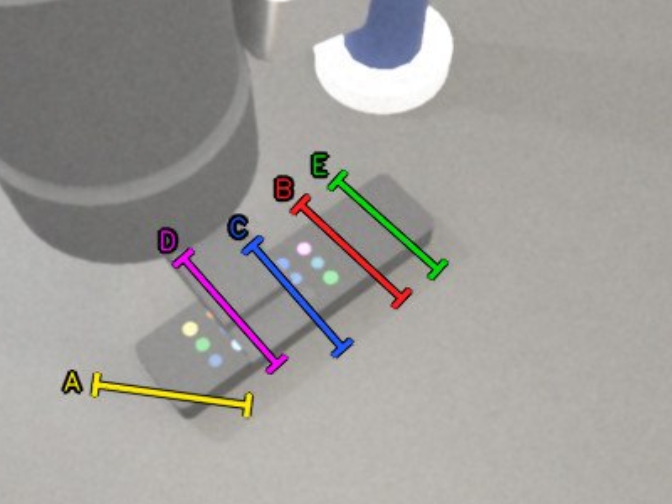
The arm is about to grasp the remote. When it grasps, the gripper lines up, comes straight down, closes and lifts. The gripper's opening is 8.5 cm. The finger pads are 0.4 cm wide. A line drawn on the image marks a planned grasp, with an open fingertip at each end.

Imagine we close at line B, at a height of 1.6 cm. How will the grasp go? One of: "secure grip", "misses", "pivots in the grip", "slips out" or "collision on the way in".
secure grip
